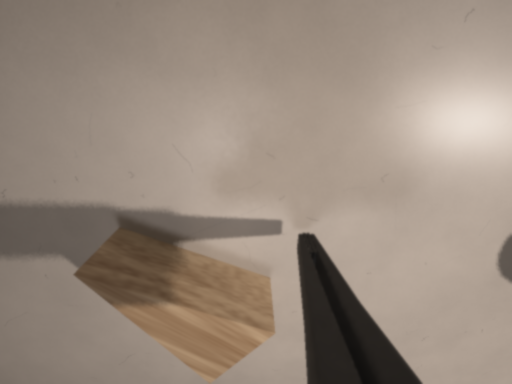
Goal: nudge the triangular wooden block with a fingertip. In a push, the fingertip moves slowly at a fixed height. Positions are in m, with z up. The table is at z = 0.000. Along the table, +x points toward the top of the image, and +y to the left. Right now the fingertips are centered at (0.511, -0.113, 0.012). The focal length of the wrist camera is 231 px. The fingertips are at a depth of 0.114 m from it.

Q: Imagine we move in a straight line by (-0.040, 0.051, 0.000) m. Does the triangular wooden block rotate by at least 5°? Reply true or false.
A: true

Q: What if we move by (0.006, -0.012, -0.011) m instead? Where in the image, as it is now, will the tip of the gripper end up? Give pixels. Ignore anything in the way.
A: (323, 218)

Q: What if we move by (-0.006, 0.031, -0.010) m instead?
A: (242, 238)
